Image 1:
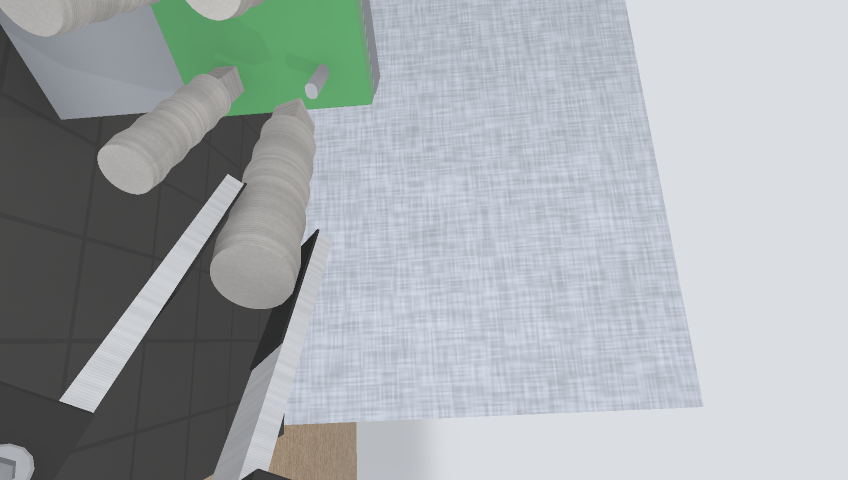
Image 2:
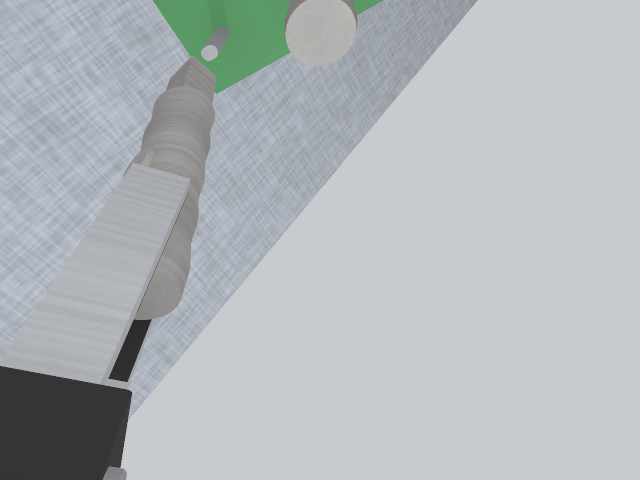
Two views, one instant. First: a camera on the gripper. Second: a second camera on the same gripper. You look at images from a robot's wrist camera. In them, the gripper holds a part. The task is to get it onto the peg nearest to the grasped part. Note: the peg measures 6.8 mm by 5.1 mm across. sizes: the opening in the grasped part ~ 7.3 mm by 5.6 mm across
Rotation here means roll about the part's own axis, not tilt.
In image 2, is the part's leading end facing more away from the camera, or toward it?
away

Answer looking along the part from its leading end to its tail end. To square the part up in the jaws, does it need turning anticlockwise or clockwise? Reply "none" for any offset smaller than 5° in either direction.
clockwise
